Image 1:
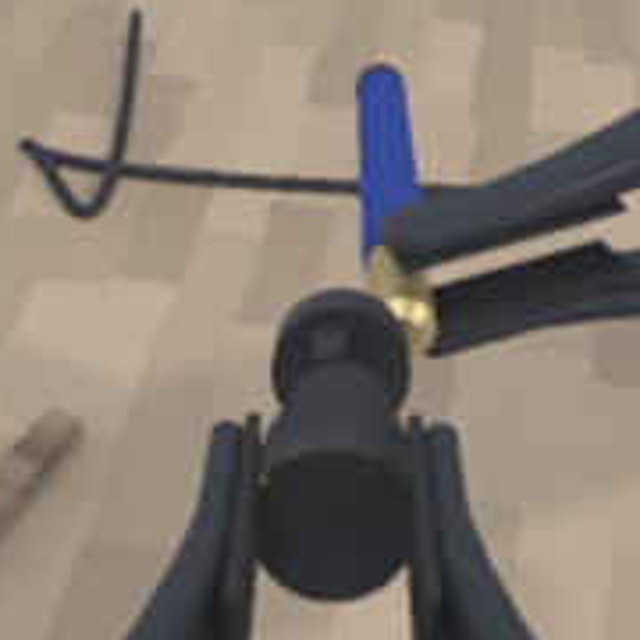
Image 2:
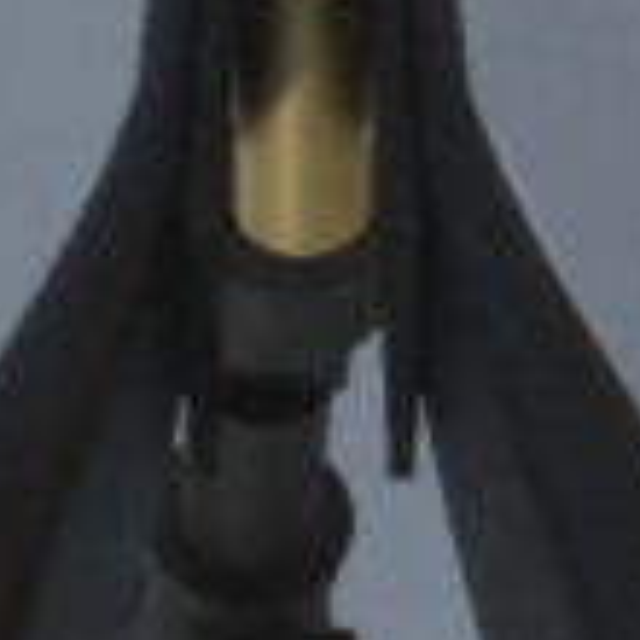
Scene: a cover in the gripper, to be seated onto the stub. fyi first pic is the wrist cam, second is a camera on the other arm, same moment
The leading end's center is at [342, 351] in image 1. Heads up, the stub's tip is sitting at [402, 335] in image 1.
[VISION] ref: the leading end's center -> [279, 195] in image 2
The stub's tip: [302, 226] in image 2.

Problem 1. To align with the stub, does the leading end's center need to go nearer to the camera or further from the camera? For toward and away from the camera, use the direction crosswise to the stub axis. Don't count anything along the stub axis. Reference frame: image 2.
Nearer

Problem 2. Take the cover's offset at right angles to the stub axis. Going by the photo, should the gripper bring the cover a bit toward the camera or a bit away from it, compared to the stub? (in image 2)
A bit toward the camera, 8 mm.

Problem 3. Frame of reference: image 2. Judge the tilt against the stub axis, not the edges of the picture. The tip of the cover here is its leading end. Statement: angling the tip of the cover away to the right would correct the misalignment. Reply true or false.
false

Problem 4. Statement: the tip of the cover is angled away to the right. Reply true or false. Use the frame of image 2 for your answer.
true

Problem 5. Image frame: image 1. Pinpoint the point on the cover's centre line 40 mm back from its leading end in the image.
[335, 483]

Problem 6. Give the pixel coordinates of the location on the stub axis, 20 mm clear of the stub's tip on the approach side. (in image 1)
[408, 402]

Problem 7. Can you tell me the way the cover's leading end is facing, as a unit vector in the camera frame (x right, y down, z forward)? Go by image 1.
[0.01, -0.22, 0.98]

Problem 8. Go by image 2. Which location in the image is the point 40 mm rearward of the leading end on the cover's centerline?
[243, 564]

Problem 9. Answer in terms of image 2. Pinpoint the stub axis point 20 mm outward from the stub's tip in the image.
[302, 429]

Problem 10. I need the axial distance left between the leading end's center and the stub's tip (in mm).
5 mm

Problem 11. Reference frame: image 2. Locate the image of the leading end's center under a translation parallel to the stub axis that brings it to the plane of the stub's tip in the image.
[279, 144]

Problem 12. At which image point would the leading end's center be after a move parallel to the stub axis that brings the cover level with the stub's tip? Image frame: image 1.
[342, 336]

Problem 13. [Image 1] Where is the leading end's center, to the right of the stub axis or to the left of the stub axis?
Left
